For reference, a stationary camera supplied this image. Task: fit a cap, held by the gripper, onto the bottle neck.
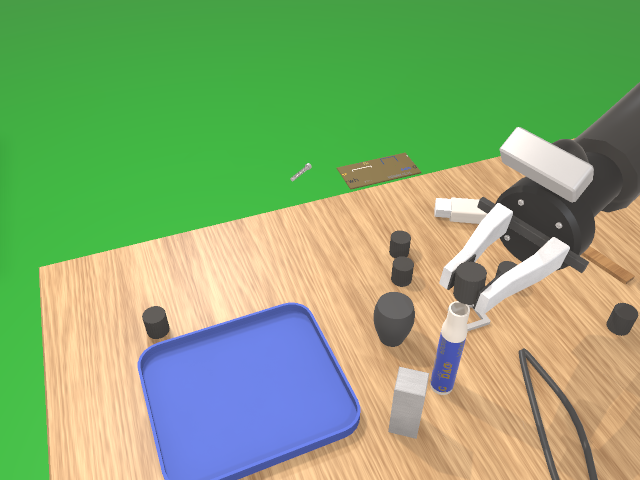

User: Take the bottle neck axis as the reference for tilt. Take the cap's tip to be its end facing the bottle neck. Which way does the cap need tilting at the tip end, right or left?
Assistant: Left

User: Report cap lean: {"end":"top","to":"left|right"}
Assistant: {"end":"top","to":"left"}

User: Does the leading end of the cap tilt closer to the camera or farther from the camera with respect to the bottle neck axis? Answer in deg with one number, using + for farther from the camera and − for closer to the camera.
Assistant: -2

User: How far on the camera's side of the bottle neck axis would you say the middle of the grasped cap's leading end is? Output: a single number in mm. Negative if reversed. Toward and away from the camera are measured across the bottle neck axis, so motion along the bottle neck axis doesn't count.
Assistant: +4

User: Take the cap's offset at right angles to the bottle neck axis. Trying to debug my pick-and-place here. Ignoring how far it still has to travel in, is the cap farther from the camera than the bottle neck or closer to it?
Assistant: Closer

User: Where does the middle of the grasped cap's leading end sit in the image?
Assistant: (468, 294)

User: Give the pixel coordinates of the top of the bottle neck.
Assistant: (459, 308)

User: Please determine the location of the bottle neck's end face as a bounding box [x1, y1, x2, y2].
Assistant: [449, 300, 470, 316]

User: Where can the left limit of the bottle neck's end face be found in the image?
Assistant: (449, 306)

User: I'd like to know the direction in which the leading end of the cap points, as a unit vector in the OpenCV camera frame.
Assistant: [0.05, 0.77, 0.64]

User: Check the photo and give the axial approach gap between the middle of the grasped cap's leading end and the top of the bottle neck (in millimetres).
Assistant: 21 mm

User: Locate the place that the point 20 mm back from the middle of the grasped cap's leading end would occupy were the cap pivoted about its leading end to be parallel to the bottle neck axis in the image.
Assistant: (472, 275)

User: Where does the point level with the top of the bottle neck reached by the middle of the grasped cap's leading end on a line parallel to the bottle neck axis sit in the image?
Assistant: (463, 313)

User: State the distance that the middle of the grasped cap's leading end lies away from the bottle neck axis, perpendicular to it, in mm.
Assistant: 5 mm
